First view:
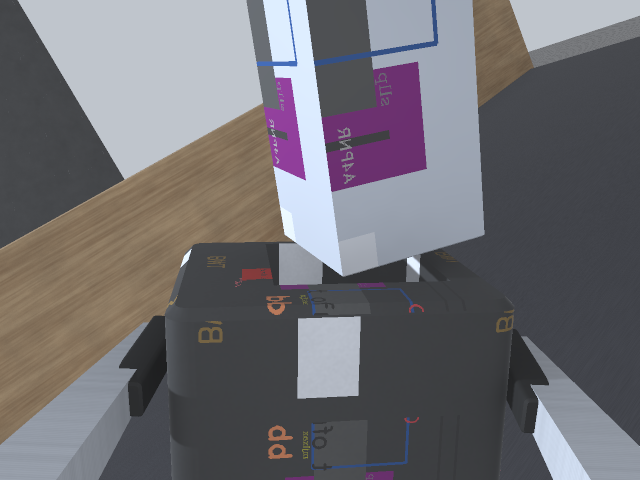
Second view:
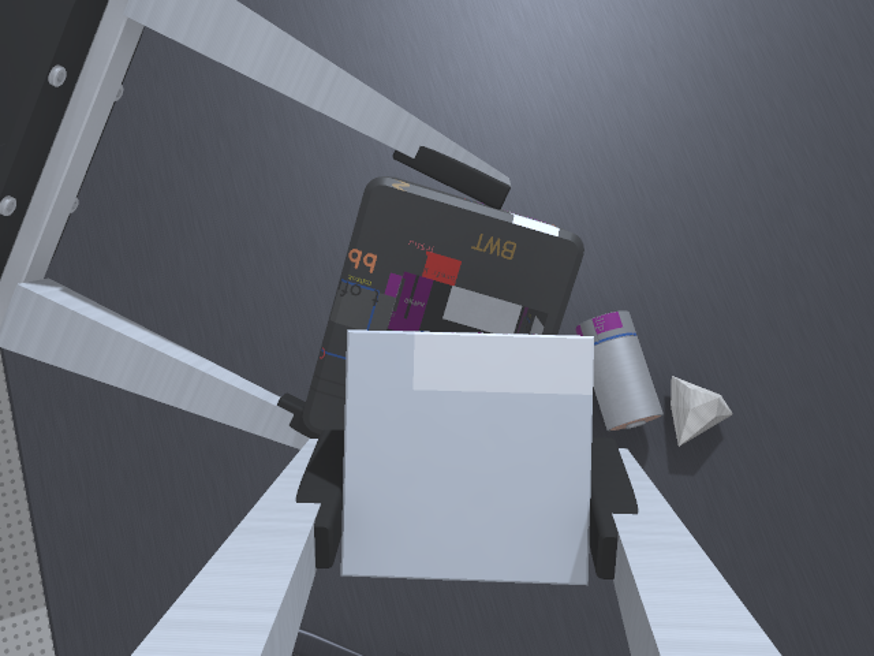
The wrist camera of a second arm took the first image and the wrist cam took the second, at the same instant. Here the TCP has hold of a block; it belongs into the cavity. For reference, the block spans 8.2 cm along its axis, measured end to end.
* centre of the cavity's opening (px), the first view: (348, 260)
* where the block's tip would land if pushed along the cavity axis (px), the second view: (467, 401)

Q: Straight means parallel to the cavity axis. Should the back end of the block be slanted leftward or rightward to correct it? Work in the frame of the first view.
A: It should be slanted rightward.

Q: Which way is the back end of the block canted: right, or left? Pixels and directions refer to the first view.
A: It's canted left.

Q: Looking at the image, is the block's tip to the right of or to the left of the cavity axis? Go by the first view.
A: right

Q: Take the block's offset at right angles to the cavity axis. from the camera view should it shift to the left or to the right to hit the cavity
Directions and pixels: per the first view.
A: to the left

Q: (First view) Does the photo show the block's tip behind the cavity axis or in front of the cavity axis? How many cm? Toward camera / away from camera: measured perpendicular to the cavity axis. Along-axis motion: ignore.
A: behind, 0.72 cm

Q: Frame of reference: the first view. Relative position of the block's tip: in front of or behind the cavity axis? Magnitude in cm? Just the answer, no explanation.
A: behind, 0.72 cm
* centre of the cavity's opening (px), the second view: (454, 363)
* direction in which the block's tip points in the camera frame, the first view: [0.14, 0.94, 0.32]
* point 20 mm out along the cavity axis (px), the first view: (350, 173)
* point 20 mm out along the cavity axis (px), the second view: (456, 383)
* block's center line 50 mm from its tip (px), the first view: (353, 13)
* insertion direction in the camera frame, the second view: [0.00, -0.18, 0.98]
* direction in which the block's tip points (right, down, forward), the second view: [0.04, 0.01, 1.00]

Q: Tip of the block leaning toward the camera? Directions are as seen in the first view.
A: No

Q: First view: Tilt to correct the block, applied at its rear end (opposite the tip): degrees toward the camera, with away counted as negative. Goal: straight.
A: -7.1°
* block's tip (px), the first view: (378, 235)
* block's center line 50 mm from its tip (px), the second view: (467, 430)

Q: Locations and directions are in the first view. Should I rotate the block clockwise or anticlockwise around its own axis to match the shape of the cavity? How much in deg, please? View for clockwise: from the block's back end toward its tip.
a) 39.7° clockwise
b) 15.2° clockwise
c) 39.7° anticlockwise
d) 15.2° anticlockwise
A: b

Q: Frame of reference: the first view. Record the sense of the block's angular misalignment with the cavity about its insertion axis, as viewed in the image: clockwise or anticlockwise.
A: anticlockwise
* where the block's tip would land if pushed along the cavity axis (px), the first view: (377, 253)
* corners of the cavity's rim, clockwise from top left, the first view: (265, 243), (404, 241), (450, 280), (273, 285)
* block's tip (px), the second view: (468, 405)

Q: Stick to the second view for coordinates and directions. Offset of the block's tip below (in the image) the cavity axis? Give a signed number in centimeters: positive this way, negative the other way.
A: 0.94

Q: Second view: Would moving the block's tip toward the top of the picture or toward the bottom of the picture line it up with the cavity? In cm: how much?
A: up, 0.94 cm

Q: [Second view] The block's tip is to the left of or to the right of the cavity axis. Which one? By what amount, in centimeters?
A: right, 0.32 cm

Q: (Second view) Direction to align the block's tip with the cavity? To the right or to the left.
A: left
